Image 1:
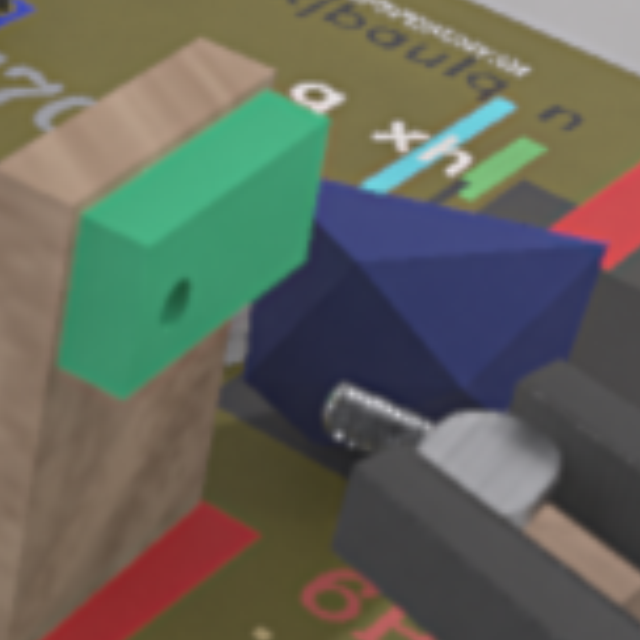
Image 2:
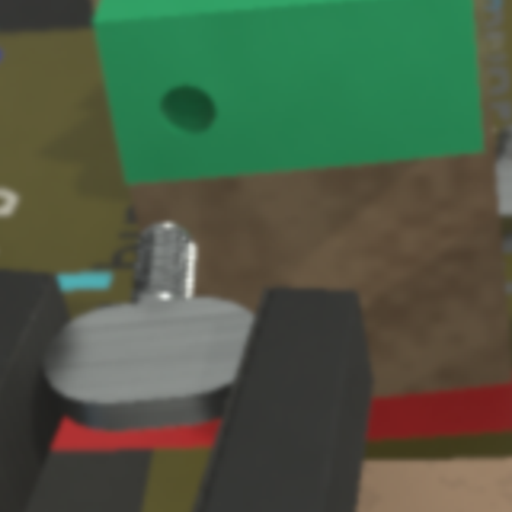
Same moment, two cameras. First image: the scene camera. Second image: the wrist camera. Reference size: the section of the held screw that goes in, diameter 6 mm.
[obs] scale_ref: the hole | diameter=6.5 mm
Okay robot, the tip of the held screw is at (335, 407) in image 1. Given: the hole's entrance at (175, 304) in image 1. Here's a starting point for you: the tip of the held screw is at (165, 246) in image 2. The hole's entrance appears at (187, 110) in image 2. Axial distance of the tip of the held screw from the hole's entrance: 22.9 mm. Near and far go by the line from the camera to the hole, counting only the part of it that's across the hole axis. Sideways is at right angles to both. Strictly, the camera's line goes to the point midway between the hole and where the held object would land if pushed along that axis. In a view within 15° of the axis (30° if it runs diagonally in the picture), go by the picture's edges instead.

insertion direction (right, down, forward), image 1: [-0.82, -0.31, 0.48]
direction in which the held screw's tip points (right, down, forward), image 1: [-0.84, -0.29, 0.46]
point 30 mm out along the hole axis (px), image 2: (163, 266)
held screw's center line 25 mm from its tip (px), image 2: (153, 408)
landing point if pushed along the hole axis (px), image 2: (183, 130)
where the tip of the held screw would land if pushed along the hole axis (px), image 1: (168, 325)
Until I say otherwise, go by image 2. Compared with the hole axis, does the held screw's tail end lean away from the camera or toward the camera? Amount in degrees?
toward, 1°
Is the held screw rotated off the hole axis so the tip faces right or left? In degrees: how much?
left, 2°
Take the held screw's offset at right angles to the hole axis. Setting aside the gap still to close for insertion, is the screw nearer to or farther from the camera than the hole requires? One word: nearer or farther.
farther
